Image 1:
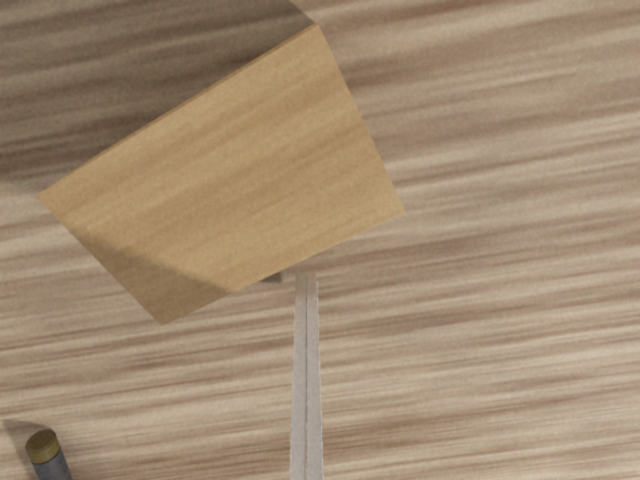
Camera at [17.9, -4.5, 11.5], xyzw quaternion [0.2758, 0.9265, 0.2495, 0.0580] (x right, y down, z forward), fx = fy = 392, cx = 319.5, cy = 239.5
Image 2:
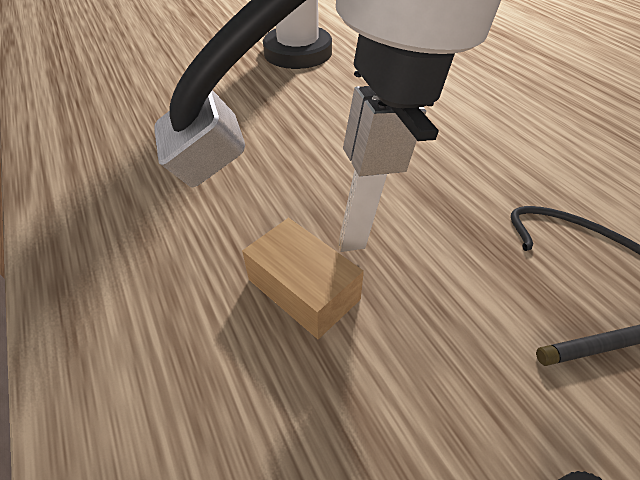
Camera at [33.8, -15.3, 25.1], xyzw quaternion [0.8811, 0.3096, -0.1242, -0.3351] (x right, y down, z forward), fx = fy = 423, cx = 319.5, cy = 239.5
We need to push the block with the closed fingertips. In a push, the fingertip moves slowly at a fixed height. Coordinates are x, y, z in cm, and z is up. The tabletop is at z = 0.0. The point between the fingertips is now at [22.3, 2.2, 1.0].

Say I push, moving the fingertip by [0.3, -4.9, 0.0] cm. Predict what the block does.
It slides, and turns clockwise by about 35° (seen from above).

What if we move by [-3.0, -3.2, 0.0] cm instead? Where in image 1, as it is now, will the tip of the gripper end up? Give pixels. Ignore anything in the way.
[330, 168]
